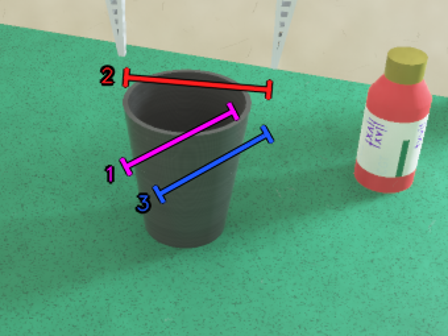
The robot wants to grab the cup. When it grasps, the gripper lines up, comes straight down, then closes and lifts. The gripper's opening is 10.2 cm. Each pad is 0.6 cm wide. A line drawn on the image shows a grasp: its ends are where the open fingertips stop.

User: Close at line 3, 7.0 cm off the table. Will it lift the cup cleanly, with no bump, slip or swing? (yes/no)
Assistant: no
